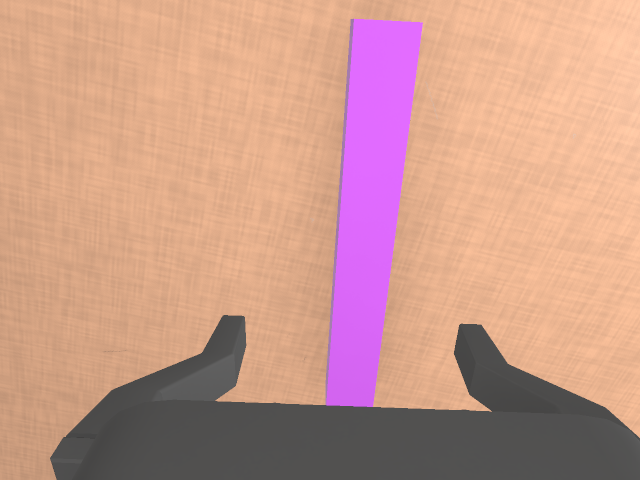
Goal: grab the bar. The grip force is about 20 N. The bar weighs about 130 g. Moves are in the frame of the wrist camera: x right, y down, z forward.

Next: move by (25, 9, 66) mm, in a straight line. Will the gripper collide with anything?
No.
